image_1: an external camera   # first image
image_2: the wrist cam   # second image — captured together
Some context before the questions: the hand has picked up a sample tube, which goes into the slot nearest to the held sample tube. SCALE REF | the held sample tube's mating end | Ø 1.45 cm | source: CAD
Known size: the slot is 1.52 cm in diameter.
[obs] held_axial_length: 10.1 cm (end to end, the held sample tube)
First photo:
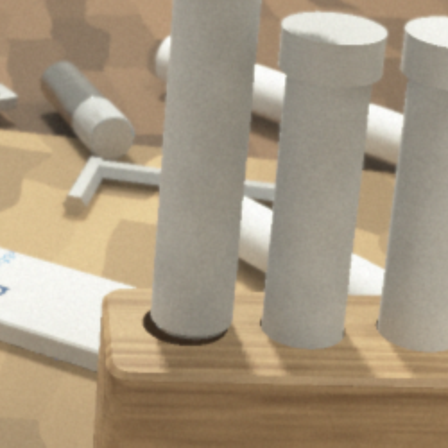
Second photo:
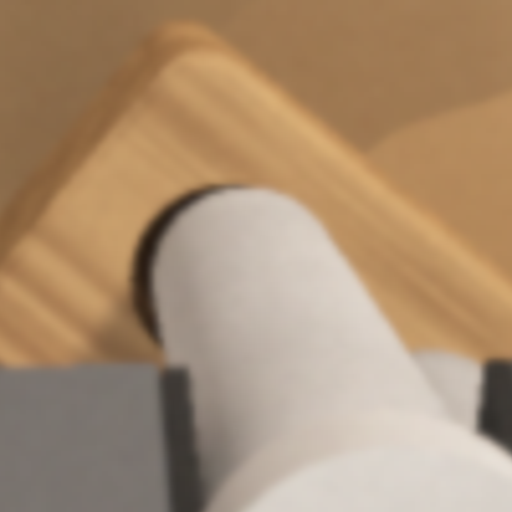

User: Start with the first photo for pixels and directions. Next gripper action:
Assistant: Shift the sample tube 1 mm left and 1 mm to the near side. Then push it straight in.
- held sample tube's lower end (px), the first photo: (191, 320)
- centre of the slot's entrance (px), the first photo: (184, 324)
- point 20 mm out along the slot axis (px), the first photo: (193, 220)
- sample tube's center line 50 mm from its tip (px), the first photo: (212, 53)
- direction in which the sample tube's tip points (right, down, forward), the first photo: [-0.06, 0.95, 0.30]
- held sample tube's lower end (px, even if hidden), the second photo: (245, 277)
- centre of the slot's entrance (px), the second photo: (224, 278)
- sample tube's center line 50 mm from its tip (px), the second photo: (297, 405)
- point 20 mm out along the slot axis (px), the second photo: (240, 321)
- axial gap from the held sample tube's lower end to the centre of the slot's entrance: 0 mm
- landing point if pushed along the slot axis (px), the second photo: (245, 277)
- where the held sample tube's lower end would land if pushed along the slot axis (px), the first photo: (191, 321)
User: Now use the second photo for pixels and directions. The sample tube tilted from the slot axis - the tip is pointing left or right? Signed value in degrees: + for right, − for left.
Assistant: 0
